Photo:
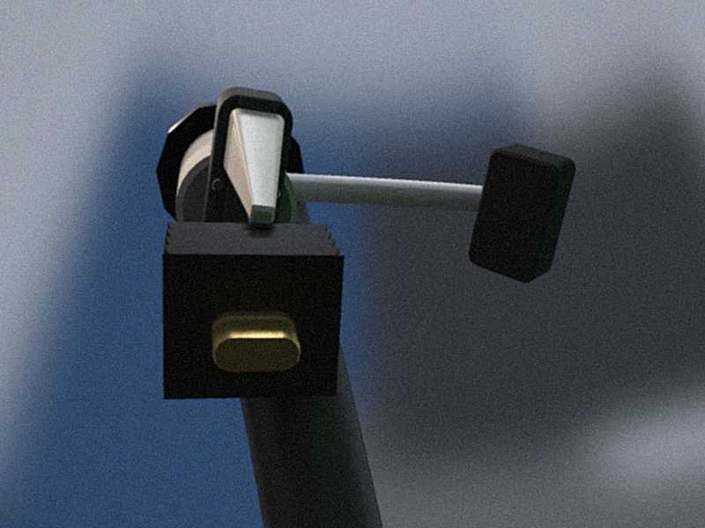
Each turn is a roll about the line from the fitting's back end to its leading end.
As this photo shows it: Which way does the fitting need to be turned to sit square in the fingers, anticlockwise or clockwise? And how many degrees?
clockwise, 7 degrees
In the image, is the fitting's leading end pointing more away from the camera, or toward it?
toward
